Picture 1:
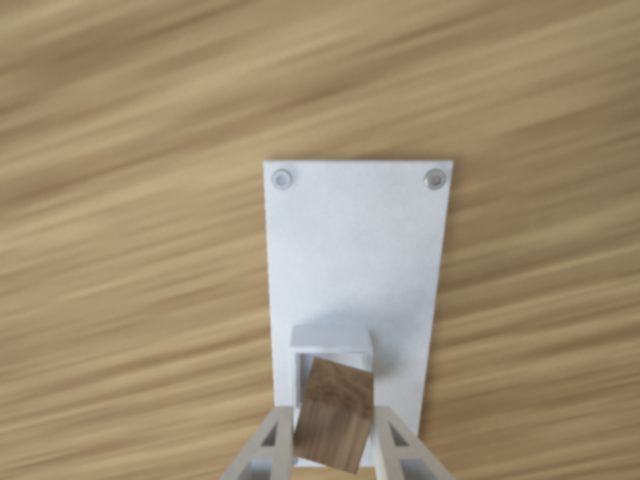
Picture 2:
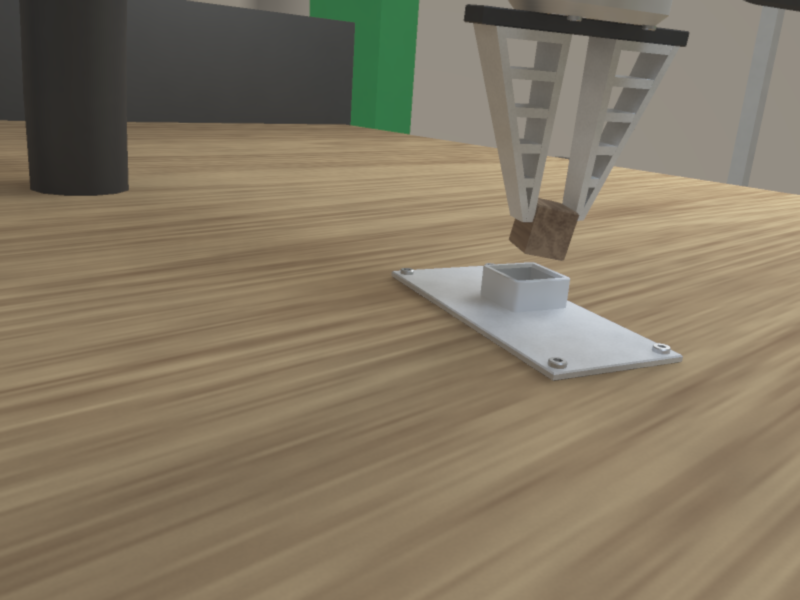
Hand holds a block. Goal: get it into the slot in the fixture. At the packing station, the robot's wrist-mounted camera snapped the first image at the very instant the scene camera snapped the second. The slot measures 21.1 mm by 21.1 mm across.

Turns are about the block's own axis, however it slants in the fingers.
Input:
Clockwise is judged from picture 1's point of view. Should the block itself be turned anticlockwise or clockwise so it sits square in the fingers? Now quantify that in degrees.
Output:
anticlockwise, 12.6°

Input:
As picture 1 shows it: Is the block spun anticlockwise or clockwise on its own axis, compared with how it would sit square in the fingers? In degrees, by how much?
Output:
clockwise, 12.6°

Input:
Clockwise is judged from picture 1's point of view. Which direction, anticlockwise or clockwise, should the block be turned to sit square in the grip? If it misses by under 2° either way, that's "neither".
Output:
anticlockwise
